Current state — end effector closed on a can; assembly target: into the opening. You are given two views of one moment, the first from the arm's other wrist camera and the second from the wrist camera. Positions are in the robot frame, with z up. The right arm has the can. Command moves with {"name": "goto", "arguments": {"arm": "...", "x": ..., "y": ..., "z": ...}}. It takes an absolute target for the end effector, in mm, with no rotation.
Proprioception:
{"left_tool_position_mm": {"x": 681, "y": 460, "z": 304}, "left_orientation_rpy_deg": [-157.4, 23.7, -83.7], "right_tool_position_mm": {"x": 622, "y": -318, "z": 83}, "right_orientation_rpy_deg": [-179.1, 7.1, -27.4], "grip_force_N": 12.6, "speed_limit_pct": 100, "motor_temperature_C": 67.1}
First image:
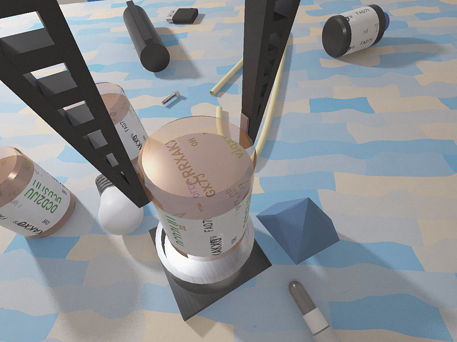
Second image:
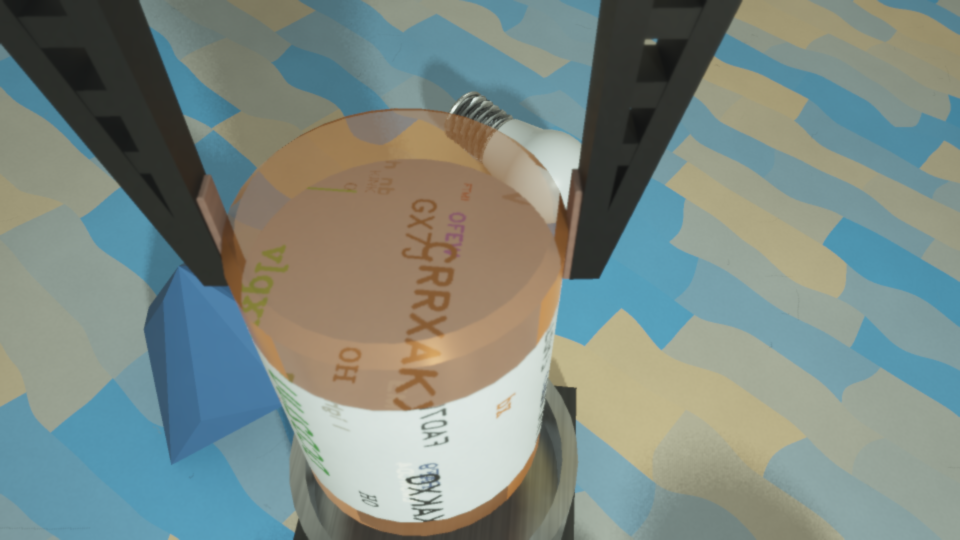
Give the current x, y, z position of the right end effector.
{"x": 622, "y": -318, "z": 83}
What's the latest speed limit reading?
100%
